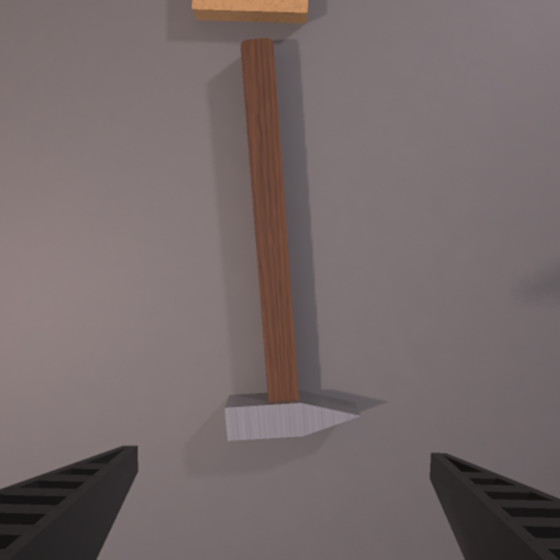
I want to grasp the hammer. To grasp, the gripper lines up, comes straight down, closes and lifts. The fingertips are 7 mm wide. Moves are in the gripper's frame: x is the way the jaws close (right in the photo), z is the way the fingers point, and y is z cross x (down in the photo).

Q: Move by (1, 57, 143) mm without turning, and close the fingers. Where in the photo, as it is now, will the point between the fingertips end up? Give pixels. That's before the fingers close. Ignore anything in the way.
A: (285, 427)

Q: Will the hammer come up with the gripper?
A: No
